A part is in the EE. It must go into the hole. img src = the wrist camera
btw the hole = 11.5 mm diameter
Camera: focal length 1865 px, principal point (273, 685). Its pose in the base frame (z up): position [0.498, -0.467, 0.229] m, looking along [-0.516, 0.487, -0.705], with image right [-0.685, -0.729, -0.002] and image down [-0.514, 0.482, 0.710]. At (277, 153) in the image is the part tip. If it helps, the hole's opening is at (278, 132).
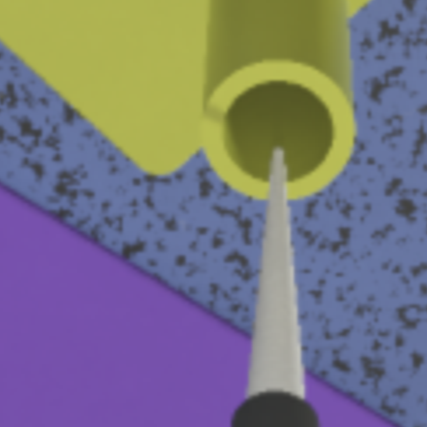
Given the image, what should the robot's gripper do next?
It's lined up and straight, so push it straight in.
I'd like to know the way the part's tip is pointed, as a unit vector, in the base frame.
[0.00, 0.00, -1.00]
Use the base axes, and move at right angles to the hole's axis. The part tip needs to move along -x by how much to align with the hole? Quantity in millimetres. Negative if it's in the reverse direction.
-1.1
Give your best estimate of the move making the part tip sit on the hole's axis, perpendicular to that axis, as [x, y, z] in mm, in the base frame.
[1.1, -1.0, 0.0]
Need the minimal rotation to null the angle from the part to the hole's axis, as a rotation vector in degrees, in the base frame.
[0, 0, 0]
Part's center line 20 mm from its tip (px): (276, 259)
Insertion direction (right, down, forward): [0.00, -0.71, 0.70]
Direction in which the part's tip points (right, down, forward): [0.01, -0.71, 0.70]
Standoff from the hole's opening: 1.4 mm
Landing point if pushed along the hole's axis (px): (277, 146)
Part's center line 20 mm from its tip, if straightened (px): (277, 259)
